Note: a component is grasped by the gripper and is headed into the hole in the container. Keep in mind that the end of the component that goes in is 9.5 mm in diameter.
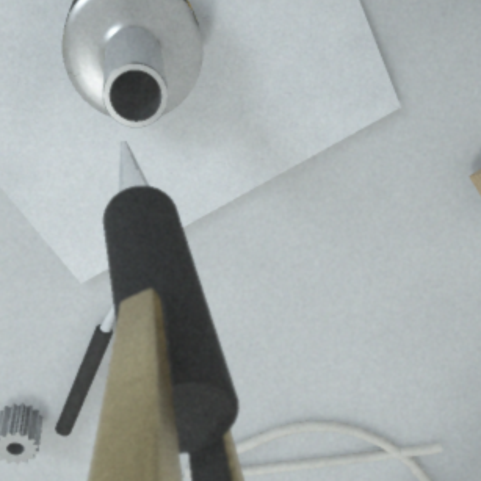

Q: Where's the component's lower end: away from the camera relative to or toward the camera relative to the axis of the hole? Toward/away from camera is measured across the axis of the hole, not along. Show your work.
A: Leading end at (124, 144), hole at (135, 96)
Gap along the axis ≈ 29.9 mm
Pushed straight in, it lands at (123, 104)
Its miss has a component of 8.1 px away from the camera
Scale that way ≈ 3.47 px/mm
Offset = 8.1 / 3.47 = 2.3 mm
Answer: Away
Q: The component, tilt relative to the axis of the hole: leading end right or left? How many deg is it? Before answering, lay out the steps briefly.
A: Leading end at (124, 144)
50 mm back along its center line: (146, 243)
If it were straight, that would be at (124, 243)
The difference has a component of 21.5 px right
At about 5.22 px/mm, that's 21.5 / 5.22 = 4.1 mm
Its back end leans asin(4.1 / 50) = 5° that way, so its leading end points left
Answer: 5° left
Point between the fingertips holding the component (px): (173, 348)
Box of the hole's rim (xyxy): [109, 69, 161, 121]
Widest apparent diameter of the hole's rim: 53 px
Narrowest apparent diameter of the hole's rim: 51 px
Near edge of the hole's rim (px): (135, 69)
